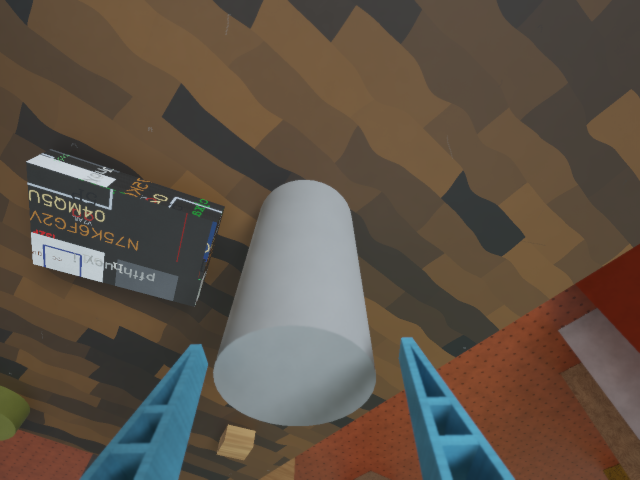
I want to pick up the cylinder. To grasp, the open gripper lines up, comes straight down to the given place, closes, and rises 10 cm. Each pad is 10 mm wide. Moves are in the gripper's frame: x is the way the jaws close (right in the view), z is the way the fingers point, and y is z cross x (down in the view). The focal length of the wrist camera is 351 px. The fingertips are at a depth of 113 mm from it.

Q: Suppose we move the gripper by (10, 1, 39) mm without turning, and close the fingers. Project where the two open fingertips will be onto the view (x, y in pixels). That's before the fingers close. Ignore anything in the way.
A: (254, 278) and (406, 273)

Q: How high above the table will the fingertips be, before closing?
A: 76 mm

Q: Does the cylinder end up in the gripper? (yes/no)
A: no
